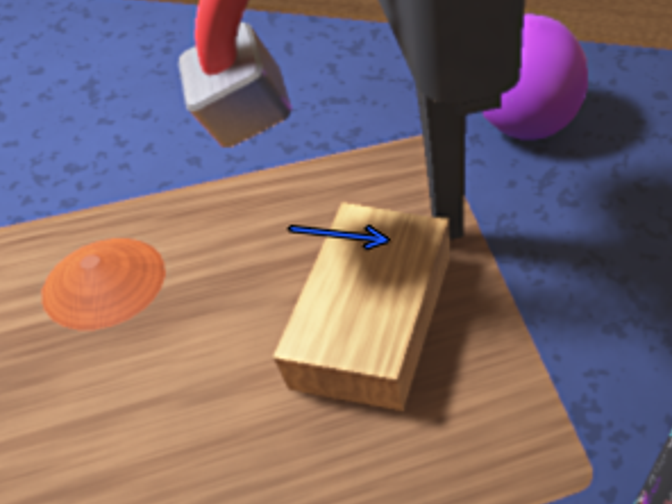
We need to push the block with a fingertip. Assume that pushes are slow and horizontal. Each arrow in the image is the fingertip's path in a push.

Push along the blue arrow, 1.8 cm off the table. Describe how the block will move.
It slides, and turns clockwise by about 25° (seen from above).
